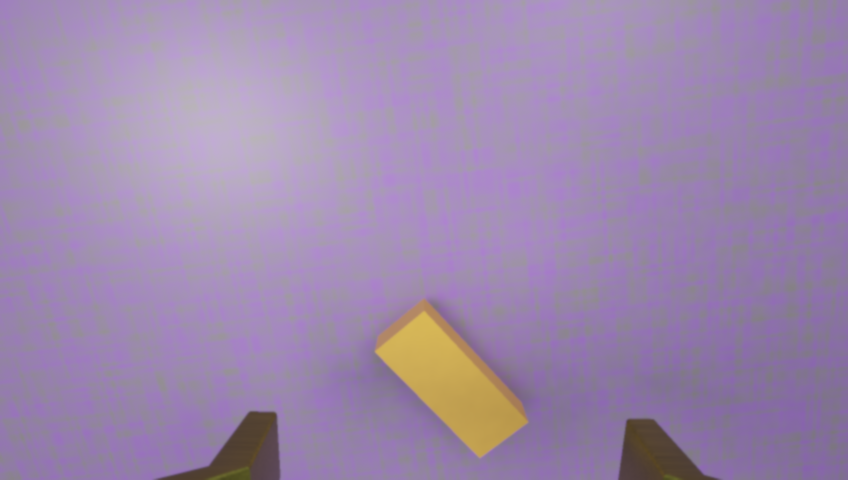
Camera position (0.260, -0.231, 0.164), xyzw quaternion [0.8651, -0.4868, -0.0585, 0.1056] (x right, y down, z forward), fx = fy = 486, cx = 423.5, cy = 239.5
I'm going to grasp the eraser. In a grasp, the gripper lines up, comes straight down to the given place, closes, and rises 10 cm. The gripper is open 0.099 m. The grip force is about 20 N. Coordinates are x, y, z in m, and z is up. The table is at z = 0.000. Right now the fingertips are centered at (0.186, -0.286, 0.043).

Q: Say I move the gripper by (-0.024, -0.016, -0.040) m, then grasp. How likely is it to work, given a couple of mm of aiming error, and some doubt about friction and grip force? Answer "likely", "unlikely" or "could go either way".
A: unlikely
